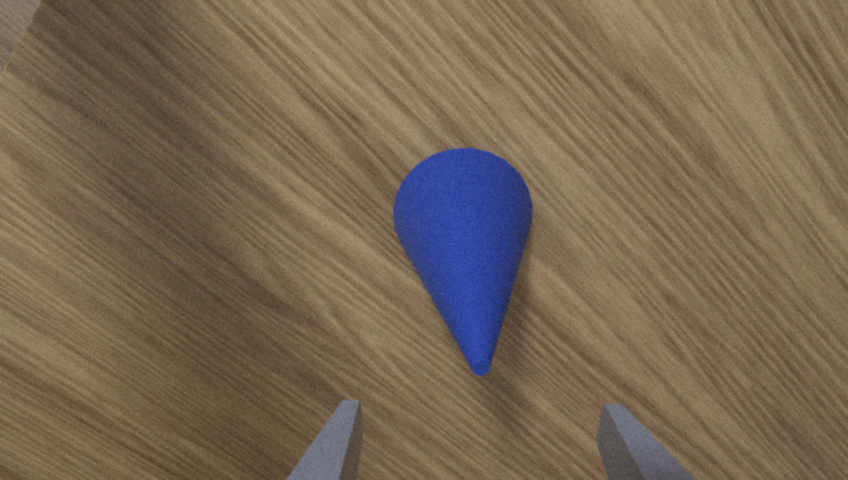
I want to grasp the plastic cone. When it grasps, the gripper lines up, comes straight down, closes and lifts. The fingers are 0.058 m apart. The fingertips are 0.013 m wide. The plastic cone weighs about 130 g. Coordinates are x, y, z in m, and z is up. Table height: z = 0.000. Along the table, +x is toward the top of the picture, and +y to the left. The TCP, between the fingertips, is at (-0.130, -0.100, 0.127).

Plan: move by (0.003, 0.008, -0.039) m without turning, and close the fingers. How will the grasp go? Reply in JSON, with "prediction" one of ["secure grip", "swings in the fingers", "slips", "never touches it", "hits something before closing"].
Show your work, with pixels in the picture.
Open fingertips: (355, 318) and (536, 319)
Their height above the table: 0.088 m
Way in: clear.
The fingers overlap it by 0.025 m from their tips.
Width at the pads: 0.019 m
Once gripped, the pads press on it about 15° from head-on.
Weight: about 130 g
Center of mass: (465, 242), 0.001 m horizontally from the middle of where it's gripped
The pads can hold that.
Answer: {"prediction": "secure grip"}
